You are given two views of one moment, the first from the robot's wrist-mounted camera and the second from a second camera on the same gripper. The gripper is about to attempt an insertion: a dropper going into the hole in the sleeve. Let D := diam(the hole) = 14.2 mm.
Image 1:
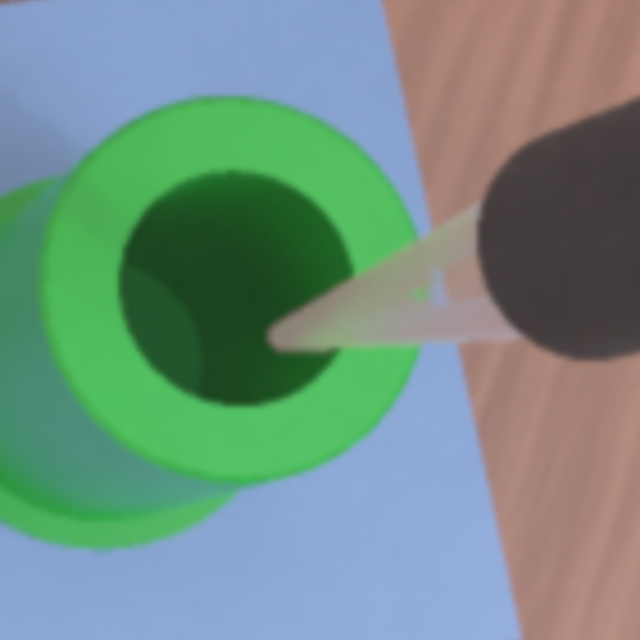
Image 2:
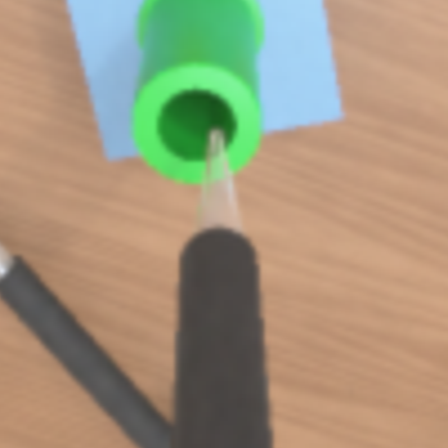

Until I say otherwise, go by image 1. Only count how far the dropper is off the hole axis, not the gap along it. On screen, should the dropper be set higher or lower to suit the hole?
higher
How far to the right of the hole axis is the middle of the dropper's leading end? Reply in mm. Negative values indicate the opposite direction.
1.4
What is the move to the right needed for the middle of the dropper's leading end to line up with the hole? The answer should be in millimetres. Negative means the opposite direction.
-1.4
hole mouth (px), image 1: [238, 288]
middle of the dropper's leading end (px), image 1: [283, 336]
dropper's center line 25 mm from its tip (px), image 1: [412, 297]
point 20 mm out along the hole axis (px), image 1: [308, 251]
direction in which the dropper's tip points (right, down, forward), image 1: [-0.46, 0.02, 0.89]
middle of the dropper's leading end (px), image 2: [216, 134]
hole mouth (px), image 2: [196, 125]
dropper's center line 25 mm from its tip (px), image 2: [217, 188]
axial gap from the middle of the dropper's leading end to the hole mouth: 6.6 mm
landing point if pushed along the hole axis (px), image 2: [216, 119]
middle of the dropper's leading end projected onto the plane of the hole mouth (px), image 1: [261, 346]
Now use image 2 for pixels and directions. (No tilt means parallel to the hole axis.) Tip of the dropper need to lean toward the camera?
Yes
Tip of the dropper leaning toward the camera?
No
